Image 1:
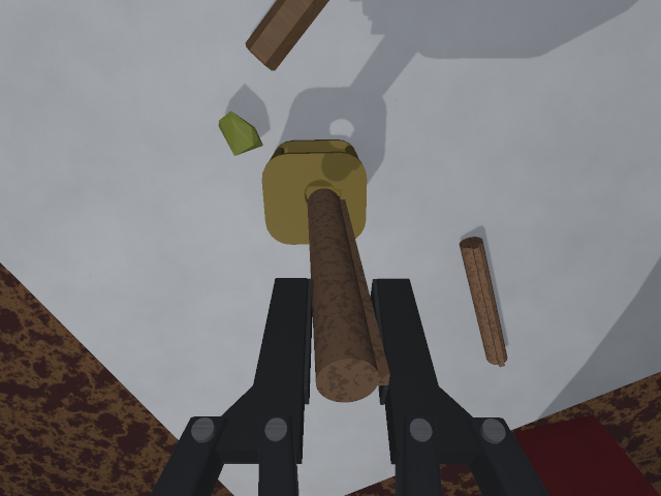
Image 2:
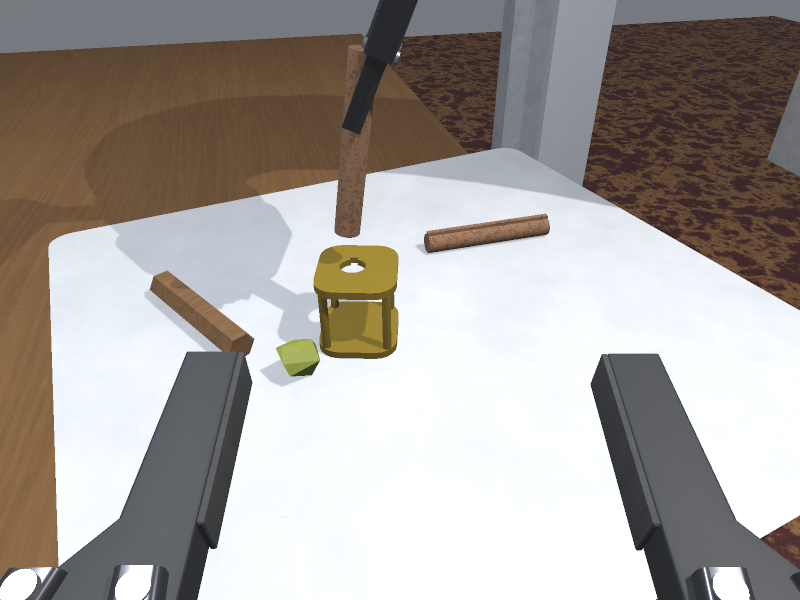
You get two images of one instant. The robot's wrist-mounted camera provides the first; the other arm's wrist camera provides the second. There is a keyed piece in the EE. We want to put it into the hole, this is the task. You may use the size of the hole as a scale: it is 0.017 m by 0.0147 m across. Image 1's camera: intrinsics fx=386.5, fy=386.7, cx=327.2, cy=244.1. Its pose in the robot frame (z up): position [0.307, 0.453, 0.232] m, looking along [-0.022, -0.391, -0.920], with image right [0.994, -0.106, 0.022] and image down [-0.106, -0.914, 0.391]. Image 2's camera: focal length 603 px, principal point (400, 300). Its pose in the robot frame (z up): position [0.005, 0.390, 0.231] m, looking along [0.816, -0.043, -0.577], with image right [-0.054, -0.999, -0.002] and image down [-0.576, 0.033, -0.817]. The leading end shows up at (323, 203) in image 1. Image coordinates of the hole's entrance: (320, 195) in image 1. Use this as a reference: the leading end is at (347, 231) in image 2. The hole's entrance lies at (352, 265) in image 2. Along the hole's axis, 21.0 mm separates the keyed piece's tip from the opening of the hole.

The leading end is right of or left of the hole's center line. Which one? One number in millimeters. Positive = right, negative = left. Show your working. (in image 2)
Leading end at (347, 231), hole at (352, 265)
Gap along the axis ≈ 21.0 mm
Pushed straight in, it lands at (349, 263)
Its miss has a component of 3.5 px left
Scale that way ≈ 1.74 px/mm
Offset = 3.5 / 1.74 = 2.0 mm
=> -2.0
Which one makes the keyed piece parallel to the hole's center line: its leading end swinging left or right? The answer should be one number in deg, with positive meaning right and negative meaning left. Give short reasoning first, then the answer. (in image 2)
Leading end at (347, 231)
50 mm back along its center line: (354, 145)
If it were straight, that would be at (342, 145)
The difference has a component of 13.0 px right
At about 1.96 px/mm, that's 13.0 / 1.96 = 6.6 mm
Its tail end leans asin(6.6 / 50) = 8° that way, so its leading end points left
=> 8
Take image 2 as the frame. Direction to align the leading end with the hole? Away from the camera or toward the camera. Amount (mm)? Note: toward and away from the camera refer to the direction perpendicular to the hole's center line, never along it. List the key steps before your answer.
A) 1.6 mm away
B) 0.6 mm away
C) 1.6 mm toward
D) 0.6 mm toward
Image 2: leading end at (347, 231), hole at (352, 265)
Image 1: leading end at (323, 203), hole at (320, 195)
Let g be the gap along the axis, d the offset away from image 2's camera, and s the offset to the right in image 2
s ≈ -2.0 mm
In image 2 it looks 18.7 mm out along the axis: 0.85 g + 0.53 d = 18.7
In image 1 it looks 1.3 mm across the axis (right is positive): 0.99 d + 0.14 s = 1.3
Solving: g = 21.0 mm, d = 1.6 mm
=> C
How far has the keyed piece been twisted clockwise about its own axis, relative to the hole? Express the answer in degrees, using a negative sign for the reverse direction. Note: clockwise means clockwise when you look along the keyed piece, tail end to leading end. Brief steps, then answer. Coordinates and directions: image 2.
Across its leading end, its midline runs from (334, 229) to (359, 233)
Matched to the hole, that would run from (334, 230) to (359, 233)
So it's rolled about 1° clockwise
=> 1
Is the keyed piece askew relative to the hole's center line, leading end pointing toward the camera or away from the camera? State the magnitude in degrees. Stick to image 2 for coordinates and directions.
Toward, 1 degree
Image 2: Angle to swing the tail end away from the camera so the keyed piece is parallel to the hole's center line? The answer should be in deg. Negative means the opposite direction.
-1
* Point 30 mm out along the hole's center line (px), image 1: (320, 214)
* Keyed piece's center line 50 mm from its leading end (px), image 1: (332, 266)
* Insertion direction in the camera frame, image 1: [-0.02, -0.39, 0.92]
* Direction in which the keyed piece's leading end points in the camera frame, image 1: [-0.06, -0.50, 0.86]
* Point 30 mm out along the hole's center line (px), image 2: (350, 218)
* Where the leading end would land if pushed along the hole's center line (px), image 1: (323, 191)
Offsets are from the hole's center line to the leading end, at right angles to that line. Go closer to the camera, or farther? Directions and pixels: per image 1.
Farther.
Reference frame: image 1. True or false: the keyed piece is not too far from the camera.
True
